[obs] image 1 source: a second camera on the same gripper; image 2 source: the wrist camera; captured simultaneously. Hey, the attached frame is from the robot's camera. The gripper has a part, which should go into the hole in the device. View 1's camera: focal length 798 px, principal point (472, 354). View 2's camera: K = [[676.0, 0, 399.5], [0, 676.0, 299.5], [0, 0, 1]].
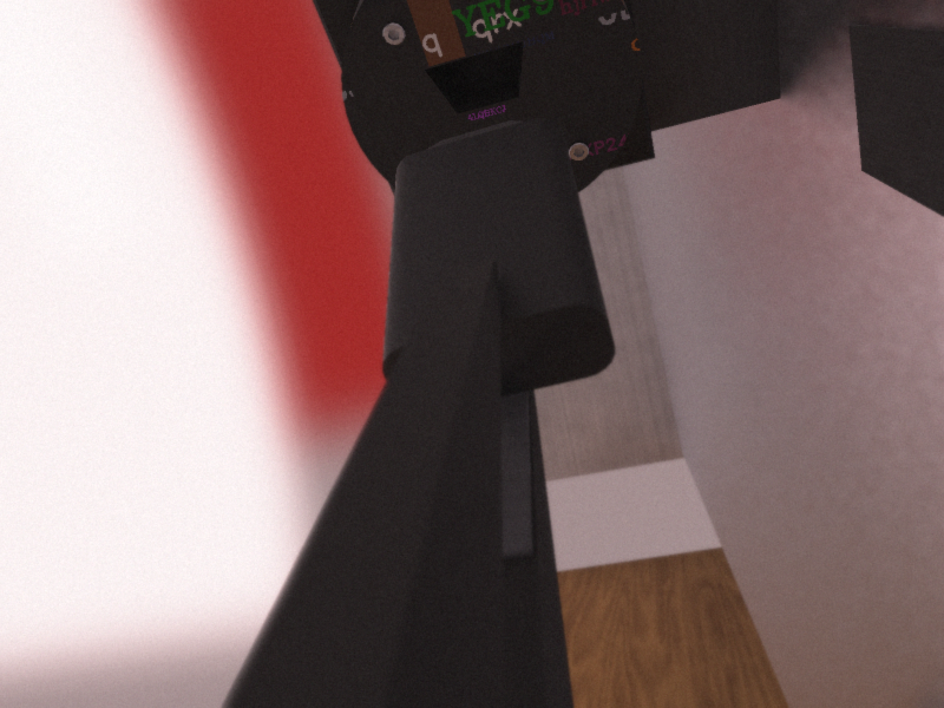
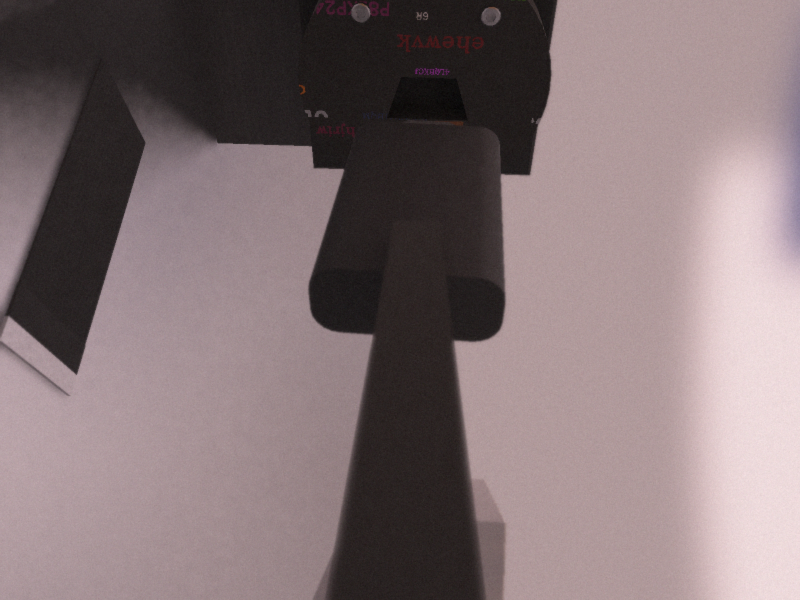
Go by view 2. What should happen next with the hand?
Tilt the part's back end 2° to the right, pivoting on its tip. Move the part 1 mm to the left and 2 mm away from the viewer. Then push it straight in.

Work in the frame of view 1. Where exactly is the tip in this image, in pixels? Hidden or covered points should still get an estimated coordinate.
(480, 145)

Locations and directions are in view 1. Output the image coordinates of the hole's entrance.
(481, 81)

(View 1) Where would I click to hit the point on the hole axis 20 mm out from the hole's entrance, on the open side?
(480, 128)

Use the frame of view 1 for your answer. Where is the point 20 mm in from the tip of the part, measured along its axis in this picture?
(485, 206)

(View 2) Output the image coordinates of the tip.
(428, 134)

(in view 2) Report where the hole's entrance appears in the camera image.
(428, 98)

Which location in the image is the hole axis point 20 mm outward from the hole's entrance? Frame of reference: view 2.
(426, 139)

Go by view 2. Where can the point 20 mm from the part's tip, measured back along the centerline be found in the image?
(422, 182)

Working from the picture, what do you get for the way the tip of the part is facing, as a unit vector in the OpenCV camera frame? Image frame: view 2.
[0.09, -0.65, 0.76]

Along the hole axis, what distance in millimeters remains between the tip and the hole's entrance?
22 mm

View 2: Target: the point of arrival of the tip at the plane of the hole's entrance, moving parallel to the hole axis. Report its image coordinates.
(430, 90)

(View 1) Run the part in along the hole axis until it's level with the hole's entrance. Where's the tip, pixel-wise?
(481, 92)
